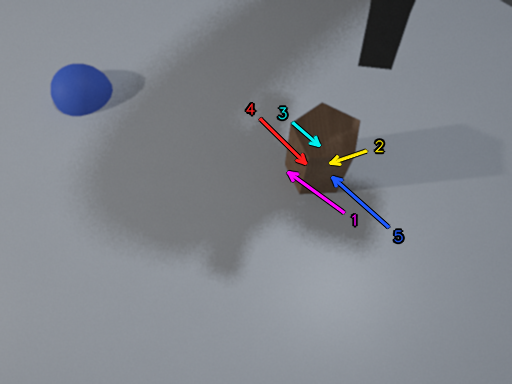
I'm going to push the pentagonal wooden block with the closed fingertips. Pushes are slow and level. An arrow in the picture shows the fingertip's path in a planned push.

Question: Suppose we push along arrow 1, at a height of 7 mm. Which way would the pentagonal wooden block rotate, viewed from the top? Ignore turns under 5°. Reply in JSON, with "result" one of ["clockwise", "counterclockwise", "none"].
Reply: {"result": "clockwise"}
